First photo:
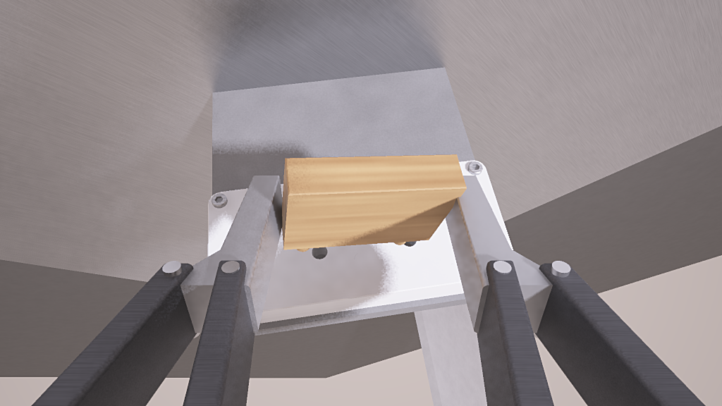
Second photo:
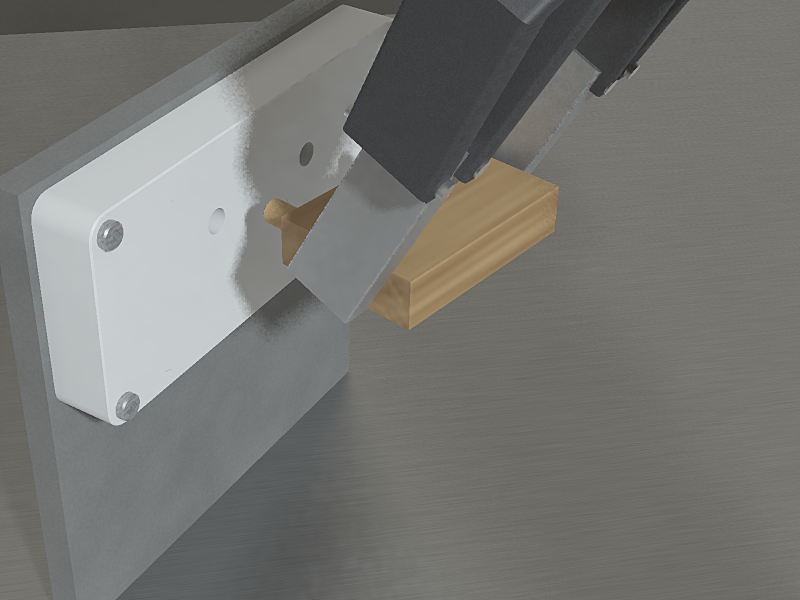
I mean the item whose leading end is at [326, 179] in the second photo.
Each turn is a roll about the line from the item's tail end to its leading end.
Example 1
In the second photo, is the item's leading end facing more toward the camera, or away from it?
away

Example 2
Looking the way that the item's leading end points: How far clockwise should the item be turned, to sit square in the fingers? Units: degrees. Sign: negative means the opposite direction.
9

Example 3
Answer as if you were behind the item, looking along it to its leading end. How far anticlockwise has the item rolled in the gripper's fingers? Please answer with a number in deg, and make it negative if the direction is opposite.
9

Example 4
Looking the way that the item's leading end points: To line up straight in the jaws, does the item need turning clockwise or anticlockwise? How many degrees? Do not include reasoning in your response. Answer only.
9 degrees clockwise
